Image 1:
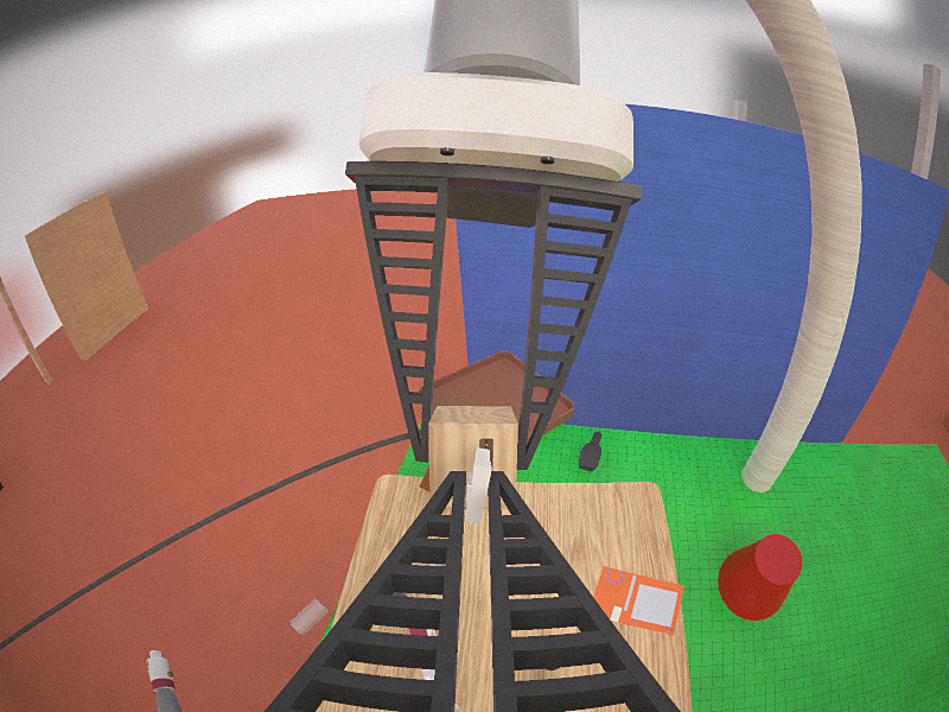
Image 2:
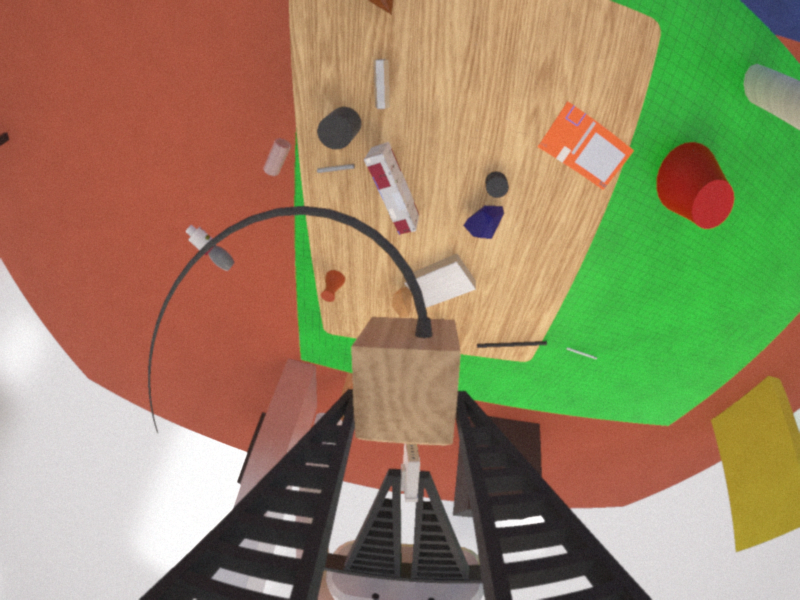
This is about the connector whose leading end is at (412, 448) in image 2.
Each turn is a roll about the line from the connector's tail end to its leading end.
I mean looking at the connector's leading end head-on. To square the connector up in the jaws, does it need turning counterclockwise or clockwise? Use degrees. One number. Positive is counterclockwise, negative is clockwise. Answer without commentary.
-9.9

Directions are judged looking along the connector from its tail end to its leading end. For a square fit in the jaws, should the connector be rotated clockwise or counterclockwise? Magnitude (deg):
9.9 degrees counterclockwise

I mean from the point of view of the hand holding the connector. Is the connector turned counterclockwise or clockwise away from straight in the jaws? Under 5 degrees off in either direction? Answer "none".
Clockwise

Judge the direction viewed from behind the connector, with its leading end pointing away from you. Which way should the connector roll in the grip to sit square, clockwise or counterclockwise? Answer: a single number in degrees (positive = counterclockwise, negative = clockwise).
9.9
